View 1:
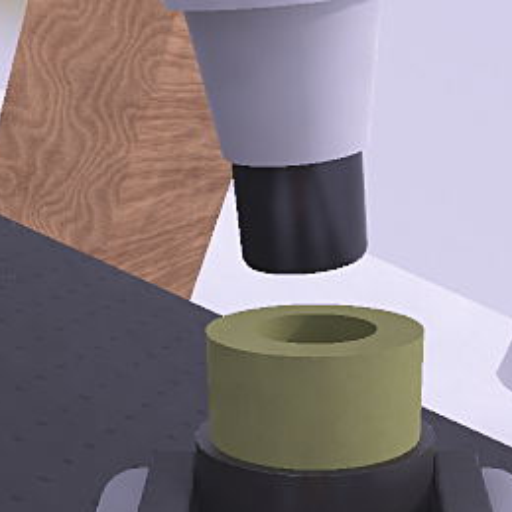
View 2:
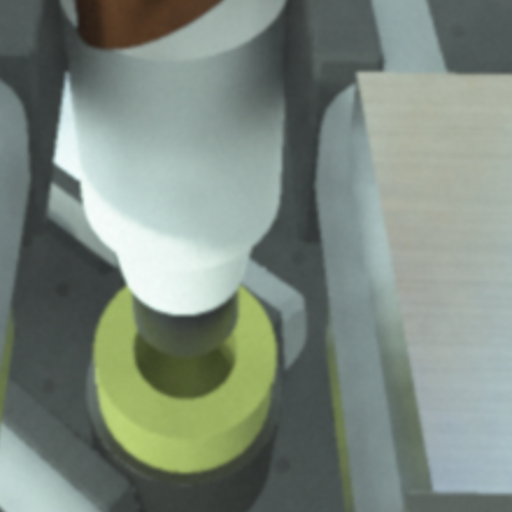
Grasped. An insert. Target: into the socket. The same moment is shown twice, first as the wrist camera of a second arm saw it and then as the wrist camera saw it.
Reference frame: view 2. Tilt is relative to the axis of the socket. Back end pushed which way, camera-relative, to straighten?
Toward the camera.

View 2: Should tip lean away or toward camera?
away

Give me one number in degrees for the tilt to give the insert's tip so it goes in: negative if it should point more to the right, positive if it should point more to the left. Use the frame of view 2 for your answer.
+2°

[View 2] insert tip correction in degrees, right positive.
-2

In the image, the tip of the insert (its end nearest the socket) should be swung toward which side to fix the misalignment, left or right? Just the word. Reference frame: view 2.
left

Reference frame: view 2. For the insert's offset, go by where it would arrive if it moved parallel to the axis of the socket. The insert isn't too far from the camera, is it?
Yes, it is.

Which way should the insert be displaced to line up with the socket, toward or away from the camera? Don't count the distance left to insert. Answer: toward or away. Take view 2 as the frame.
toward
